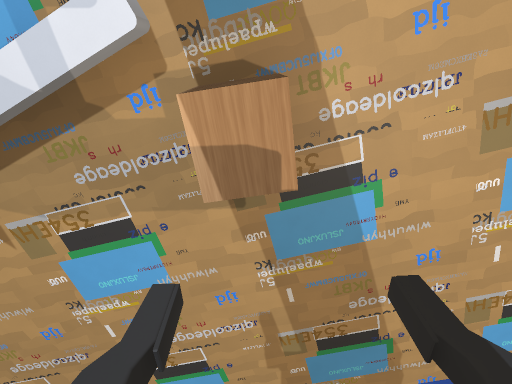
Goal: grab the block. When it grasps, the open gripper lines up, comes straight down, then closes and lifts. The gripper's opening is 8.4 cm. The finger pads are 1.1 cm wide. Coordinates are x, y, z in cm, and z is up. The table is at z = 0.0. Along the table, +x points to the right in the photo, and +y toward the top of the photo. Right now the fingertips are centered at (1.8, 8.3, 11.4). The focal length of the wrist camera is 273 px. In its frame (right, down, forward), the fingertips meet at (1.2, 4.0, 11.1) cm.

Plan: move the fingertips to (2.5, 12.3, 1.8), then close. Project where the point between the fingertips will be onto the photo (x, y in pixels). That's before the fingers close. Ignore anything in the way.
(283, 134)

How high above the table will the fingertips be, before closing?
1.8 cm

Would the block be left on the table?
Yes
